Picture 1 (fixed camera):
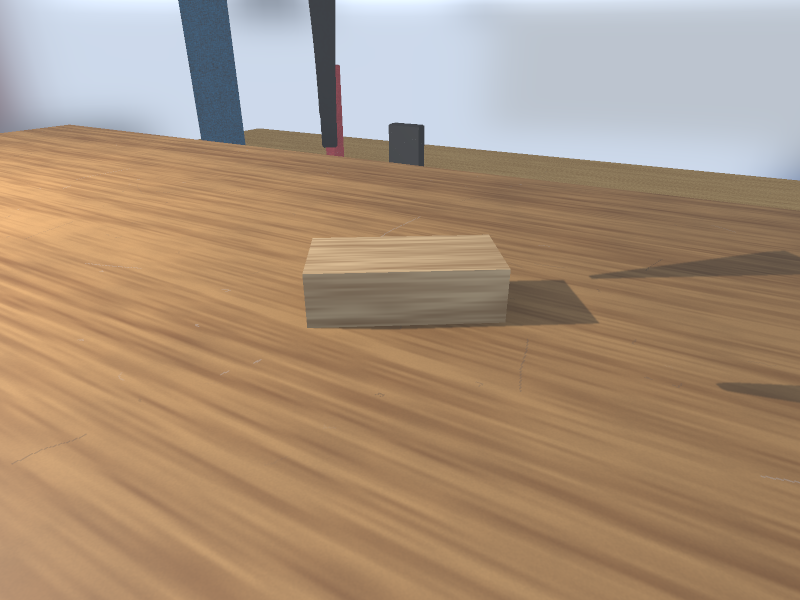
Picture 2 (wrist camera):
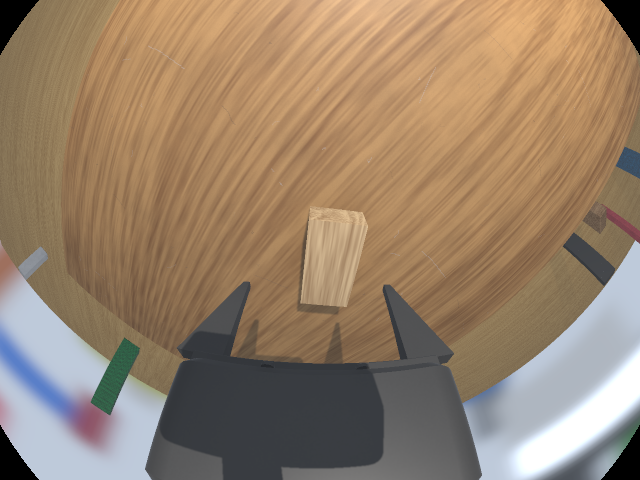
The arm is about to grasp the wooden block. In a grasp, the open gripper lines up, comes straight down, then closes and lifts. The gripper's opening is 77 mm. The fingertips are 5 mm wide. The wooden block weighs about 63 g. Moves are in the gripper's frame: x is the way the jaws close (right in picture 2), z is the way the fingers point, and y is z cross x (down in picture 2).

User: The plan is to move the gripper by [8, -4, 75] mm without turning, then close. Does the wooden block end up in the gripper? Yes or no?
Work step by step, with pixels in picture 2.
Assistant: Open fingertips: [282, 220] and [373, 222]
Their height above the table: 8 mm
Way in: clear.
The fingers overlap it by 18 mm from their tips.
Width at the pads: 45 mm
Once gripped, the pads press on it head-on.
Weight: about 63 g
Center of mass: [330, 260], 37 mm horizontally from the middle of where it's gripped
The pads can hold that.
Answer: Yes

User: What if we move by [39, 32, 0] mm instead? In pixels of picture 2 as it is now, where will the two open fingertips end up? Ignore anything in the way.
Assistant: [316, 322] and [425, 318]

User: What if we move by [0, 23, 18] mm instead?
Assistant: [261, 292] and [371, 294]

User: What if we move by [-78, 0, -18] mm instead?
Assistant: [134, 291] and [240, 306]

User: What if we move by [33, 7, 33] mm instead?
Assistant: [309, 261] and [414, 262]
